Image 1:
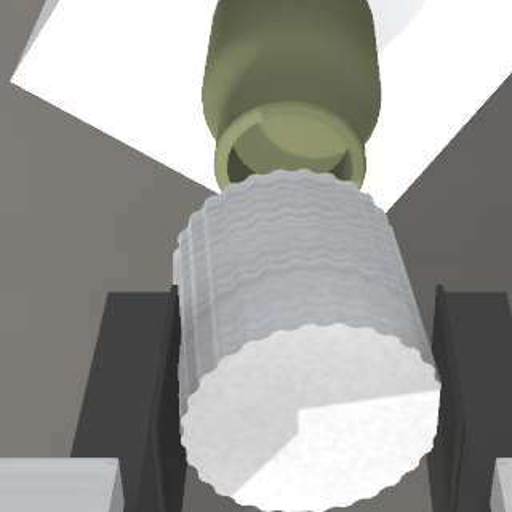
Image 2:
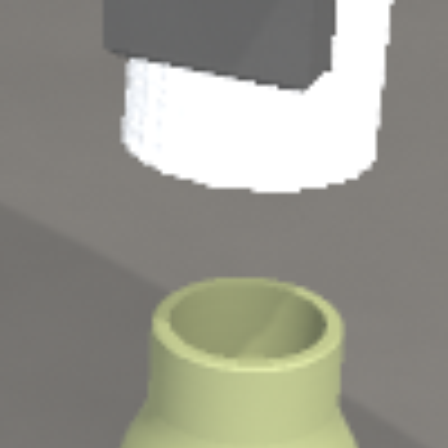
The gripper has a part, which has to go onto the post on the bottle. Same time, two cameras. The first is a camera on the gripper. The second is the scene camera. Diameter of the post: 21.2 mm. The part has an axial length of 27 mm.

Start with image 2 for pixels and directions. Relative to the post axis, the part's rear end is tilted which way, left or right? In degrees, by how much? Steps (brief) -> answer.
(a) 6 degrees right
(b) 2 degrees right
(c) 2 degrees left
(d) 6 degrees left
Leading end at (248, 145)
10 mm back along its center line: (256, 57)
If it were straight, that would be at (252, 61)
The difference has a component of 3.6 px right
At about 9.38 px/mm, that's 3.6 / 9.38 = 0.4 mm
Its rear end leans asin(0.4 / 10) = 2° that way, so its leading end points left
Final answer: b
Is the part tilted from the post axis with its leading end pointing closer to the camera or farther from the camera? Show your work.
Leading end at (248, 145)
10 mm back along its center line: (256, 57)
If it were straight, that would be at (252, 61)
The difference has a component of 5.0 px farther from the camera
At about 4.15 px/mm, that's 5.0 / 4.15 = 1.2 mm
Its rear end leans asin(1.2 / 10) = 7° that way, so its leading end points closer to the camera
Final answer: Closer
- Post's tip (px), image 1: (289, 168)
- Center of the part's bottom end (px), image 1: (285, 261)
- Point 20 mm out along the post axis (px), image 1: (287, 260)
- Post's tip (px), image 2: (247, 321)
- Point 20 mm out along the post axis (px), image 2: (257, 158)
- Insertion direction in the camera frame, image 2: [-0.01, 0.82, 0.57]
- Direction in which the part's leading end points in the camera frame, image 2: [-0.06, 0.88, 0.46]
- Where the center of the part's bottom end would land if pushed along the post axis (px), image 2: (238, 320)
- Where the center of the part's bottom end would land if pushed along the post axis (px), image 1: (288, 162)
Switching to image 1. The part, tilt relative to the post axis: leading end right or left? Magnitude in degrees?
Left, 7 degrees
